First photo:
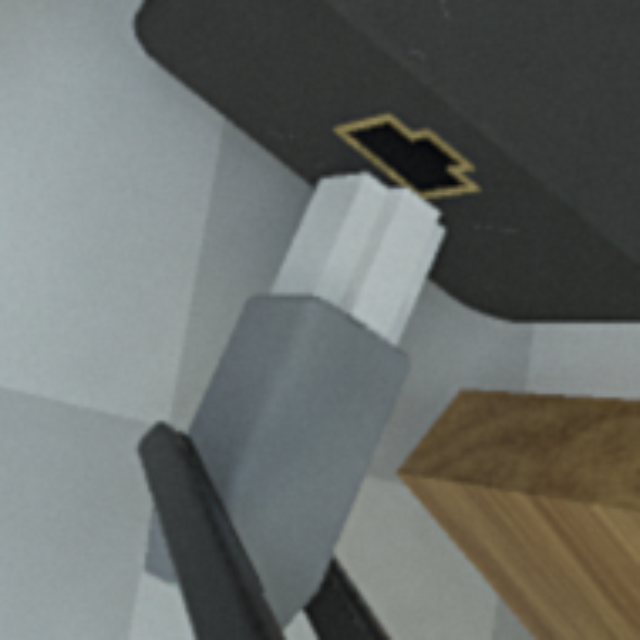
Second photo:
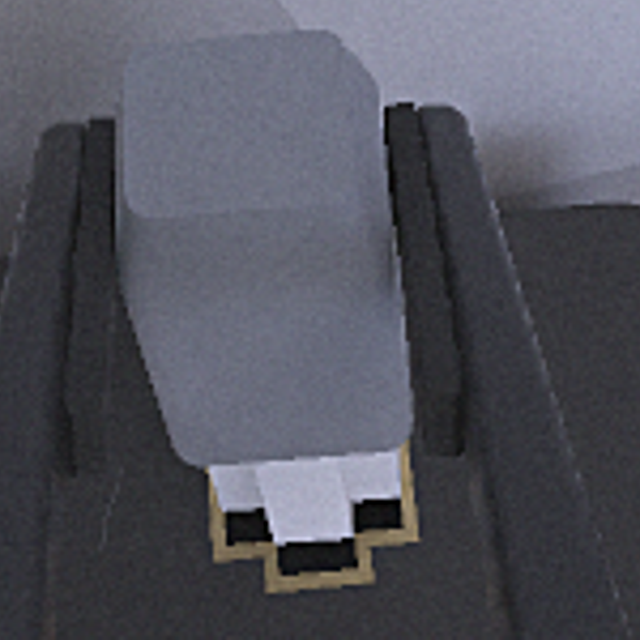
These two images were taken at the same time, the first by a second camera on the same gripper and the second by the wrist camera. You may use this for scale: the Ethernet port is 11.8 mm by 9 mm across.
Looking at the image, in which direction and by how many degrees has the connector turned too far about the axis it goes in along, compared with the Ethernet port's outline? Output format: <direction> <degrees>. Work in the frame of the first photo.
clockwise 2
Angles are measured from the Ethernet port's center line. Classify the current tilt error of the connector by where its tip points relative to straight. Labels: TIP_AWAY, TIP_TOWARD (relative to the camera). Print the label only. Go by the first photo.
TIP_TOWARD
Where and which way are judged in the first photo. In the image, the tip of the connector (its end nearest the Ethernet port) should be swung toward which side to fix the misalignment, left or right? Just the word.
right
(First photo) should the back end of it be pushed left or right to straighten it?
left
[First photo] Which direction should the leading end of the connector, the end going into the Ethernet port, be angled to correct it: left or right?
right
